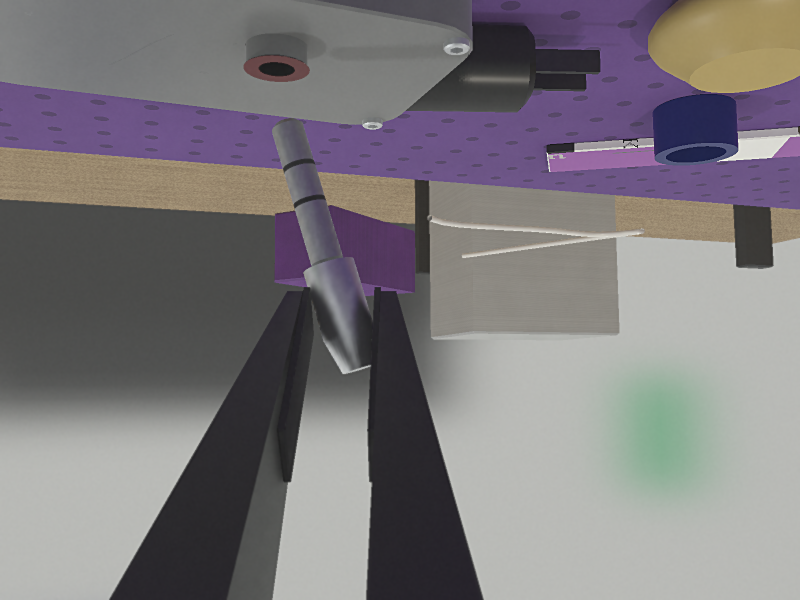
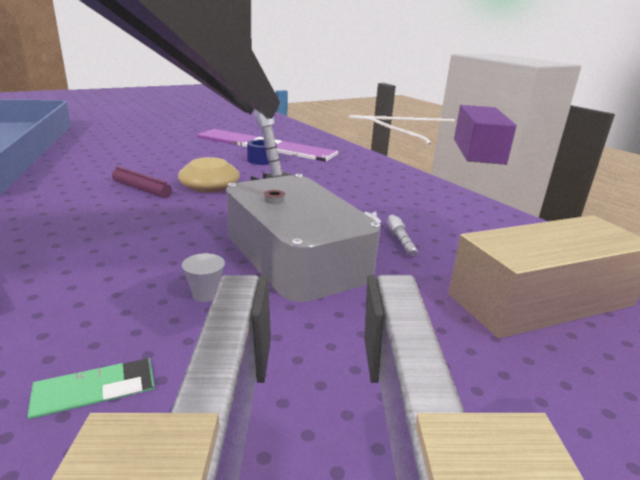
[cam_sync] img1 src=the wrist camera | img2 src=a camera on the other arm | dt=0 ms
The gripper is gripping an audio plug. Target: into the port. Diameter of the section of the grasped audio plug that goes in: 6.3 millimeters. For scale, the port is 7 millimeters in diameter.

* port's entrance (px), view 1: (276, 69)
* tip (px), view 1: (286, 123)
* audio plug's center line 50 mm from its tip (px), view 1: (358, 365)
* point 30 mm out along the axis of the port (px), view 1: (275, 221)
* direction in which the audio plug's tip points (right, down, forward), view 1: [-0.29, -0.95, 0.12]
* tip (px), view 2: (277, 176)
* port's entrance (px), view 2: (274, 193)
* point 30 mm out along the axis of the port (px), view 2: (275, 143)
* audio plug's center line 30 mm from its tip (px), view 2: (265, 125)
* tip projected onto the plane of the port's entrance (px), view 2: (277, 191)
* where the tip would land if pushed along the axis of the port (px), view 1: (286, 76)
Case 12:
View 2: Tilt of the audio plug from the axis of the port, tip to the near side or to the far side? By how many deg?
near side, 10.2°
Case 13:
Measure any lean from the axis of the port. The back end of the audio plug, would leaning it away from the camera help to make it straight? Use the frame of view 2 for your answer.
No
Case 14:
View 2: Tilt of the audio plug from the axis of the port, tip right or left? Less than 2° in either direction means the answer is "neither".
right
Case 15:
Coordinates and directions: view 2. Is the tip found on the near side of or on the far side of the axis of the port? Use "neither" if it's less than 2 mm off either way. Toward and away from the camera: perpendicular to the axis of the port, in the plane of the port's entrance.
far side
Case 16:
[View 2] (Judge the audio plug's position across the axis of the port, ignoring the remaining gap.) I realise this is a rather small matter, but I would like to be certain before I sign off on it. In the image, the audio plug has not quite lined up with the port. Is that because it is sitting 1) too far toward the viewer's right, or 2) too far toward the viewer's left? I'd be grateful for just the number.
1
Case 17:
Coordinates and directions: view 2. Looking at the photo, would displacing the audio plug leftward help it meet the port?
Yes
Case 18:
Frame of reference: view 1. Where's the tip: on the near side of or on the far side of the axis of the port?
far side
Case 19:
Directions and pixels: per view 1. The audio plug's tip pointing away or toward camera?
away
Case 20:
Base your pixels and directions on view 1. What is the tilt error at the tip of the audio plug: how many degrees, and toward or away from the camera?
4.2° away from the camera
